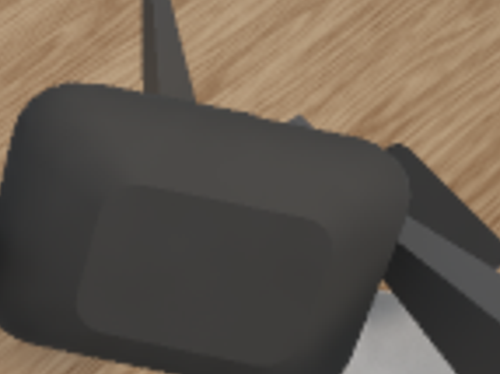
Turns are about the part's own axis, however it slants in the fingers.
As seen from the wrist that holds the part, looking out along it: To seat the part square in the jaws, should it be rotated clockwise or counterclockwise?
counterclockwise
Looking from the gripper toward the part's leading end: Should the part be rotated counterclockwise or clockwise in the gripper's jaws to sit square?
counterclockwise
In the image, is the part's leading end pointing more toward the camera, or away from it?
away
